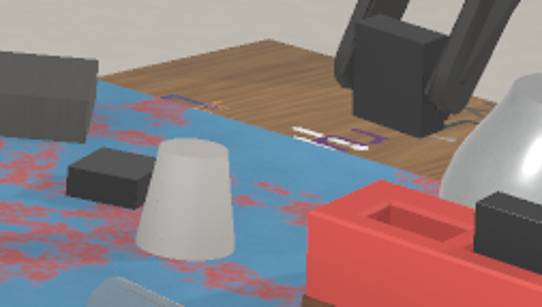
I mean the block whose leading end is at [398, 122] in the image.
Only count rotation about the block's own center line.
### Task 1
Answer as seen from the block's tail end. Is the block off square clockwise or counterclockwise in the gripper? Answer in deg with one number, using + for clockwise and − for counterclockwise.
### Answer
9
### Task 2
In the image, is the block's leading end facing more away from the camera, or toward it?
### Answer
away
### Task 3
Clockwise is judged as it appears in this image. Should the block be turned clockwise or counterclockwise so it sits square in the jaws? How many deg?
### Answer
9 degrees counterclockwise
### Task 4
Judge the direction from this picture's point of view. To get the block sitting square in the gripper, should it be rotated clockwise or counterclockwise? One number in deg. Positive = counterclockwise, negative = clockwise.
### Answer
9
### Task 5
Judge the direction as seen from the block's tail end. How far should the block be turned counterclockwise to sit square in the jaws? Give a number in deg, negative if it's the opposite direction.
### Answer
9
